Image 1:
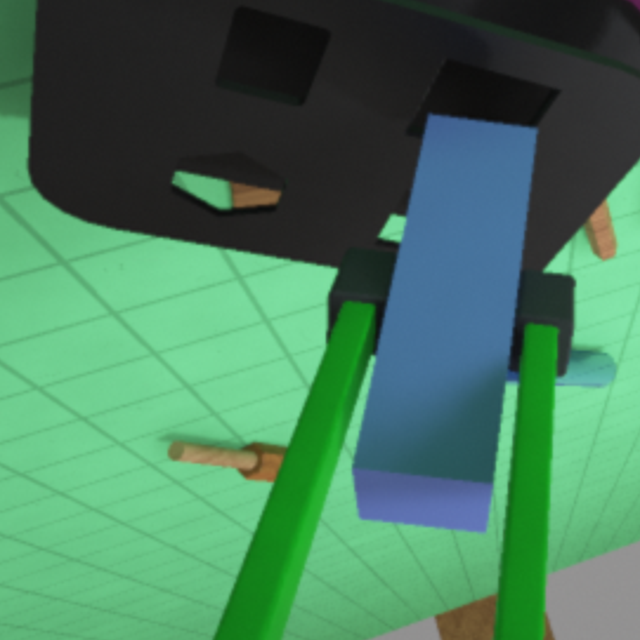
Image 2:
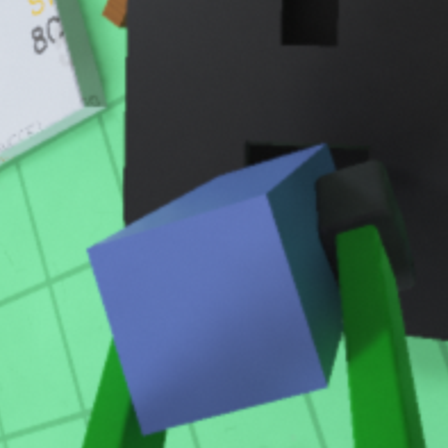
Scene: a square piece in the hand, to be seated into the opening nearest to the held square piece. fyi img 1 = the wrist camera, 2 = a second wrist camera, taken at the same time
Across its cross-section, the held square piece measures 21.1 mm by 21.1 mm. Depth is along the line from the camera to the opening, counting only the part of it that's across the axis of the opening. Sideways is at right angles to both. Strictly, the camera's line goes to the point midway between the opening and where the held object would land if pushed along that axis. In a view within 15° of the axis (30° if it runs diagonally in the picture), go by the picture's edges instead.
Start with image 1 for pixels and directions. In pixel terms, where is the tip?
(480, 157)
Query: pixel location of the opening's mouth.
(480, 112)
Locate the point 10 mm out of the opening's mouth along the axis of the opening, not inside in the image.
(481, 150)
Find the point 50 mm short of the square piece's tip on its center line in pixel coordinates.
(444, 375)
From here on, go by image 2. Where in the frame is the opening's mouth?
(305, 208)
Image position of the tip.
(289, 215)
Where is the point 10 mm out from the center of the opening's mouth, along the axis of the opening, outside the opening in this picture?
(291, 215)
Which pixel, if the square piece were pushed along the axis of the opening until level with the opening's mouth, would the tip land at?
(306, 207)
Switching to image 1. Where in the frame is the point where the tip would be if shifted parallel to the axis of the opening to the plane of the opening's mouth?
(479, 113)
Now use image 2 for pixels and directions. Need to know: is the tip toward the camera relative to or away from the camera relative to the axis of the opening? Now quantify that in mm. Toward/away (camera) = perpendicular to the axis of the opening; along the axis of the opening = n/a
Toward, 0.2 mm
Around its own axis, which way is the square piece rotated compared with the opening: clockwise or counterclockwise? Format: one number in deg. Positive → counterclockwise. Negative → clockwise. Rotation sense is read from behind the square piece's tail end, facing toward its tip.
19
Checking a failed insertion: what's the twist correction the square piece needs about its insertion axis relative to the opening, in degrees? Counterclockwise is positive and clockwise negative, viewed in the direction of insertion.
-19°
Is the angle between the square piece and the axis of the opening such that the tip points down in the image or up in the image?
Up
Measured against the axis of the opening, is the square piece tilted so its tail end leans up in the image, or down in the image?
Down
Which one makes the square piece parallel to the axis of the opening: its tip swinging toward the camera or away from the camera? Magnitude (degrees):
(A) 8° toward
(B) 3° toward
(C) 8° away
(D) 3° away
A
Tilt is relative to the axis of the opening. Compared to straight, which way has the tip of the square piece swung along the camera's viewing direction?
Away from the camera
